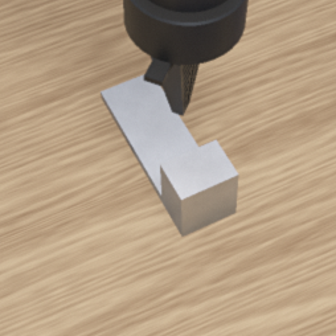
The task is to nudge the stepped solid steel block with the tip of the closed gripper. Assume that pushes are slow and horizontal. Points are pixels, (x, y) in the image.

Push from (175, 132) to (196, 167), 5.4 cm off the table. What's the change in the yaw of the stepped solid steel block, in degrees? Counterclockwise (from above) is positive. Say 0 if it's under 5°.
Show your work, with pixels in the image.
In the image, it goes mostly down.
The center of mass is at (182, 168). Projected to the push's height, it's at (182, 145).
The push's line passes through the center of mass.
Pushing down, through the center of mass, slides it with almost no turn.
Answer: 0
